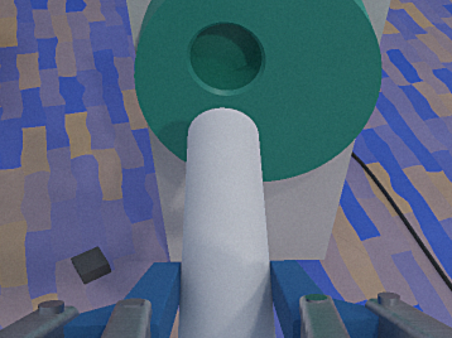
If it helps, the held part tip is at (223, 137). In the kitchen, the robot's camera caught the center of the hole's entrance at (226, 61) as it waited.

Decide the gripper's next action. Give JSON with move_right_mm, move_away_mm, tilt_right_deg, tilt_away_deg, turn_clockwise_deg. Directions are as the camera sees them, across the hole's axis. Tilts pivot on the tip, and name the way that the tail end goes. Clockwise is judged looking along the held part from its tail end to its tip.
{"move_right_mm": 1.7, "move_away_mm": 0.4, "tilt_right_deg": 0, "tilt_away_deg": 0, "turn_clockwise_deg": 0}

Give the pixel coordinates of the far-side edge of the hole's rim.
(226, 92)

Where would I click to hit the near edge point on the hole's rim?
(225, 26)

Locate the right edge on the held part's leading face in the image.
(258, 137)

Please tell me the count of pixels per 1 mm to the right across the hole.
2.3

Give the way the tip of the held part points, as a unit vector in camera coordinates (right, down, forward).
[-0.08, -0.80, 0.60]

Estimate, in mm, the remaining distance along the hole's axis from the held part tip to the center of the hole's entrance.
51 mm

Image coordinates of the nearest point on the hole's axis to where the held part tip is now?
(228, 138)

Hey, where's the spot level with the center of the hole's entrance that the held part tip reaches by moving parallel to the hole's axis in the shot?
(222, 60)

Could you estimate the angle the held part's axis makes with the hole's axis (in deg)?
0.1 deg
